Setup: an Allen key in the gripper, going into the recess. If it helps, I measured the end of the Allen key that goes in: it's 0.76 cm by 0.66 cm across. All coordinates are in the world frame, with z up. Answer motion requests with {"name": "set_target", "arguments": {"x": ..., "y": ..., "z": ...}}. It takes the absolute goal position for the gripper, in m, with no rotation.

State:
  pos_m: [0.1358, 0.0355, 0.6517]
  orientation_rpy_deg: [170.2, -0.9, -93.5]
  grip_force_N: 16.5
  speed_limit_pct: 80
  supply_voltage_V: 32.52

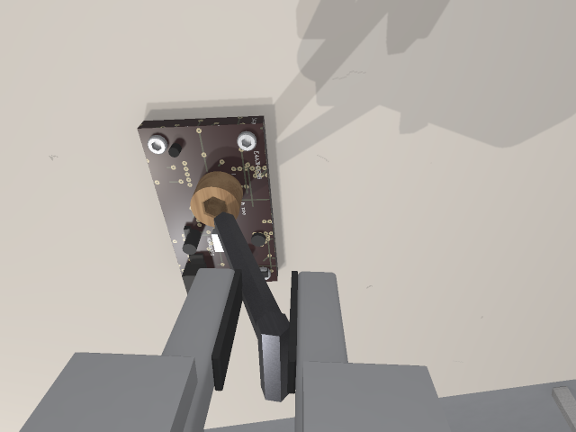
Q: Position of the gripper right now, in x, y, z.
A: [0.1358, 0.0355, 0.6517]
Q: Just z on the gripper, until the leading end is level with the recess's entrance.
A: {"name": "set_target", "arguments": {"x": 0.1358, "y": 0.0355, "z": 0.6503}}
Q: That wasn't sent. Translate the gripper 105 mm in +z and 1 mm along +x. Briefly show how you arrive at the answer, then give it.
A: Now at [0.1358, 0.0355, 0.6517]
Move by [0.0010, 0.0000, 0.1050]
x: 0.1358 + 0.0010 = 0.1368
y: 0.0355 + 0.0000 = 0.0355
z: 0.6517 + 0.1050 = 0.7567
So: {"name": "set_target", "arguments": {"x": 0.1368, "y": 0.0355, "z": 0.7567}}
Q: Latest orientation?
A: [170.2, -0.9, -93.5]
